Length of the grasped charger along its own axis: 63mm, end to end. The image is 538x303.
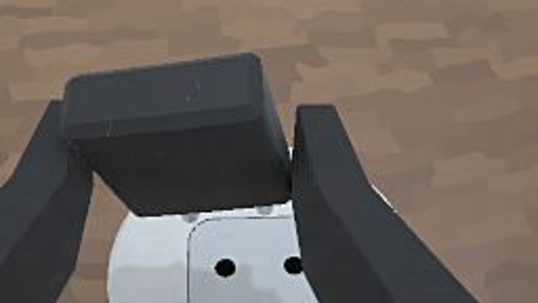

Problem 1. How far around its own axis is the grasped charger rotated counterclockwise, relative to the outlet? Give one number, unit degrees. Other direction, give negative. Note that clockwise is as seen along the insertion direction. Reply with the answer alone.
0
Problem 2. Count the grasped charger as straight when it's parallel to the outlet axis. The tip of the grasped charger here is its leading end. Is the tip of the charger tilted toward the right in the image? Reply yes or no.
yes
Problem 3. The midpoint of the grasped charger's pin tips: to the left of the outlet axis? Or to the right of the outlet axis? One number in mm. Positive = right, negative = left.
-8.7
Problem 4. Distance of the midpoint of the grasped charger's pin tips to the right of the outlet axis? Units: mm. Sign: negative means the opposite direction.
-8.7
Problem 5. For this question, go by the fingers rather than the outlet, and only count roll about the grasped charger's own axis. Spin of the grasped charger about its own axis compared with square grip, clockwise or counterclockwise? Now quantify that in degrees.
Counterclockwise, 1 degree
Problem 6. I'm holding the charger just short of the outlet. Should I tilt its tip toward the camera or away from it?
Toward the camera.
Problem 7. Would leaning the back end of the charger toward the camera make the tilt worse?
Yes
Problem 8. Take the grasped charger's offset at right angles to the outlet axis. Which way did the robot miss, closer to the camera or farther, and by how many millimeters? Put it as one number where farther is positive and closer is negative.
+4.9 mm
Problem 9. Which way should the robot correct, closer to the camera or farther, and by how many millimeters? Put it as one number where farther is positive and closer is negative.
-4.9 mm
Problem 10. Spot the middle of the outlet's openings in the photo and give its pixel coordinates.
[259, 267]
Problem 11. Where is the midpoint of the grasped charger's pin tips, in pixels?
[227, 212]
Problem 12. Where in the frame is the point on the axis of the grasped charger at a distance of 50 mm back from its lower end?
[175, 124]
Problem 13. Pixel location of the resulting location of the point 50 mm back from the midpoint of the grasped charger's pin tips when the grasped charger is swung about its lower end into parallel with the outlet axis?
[224, 95]
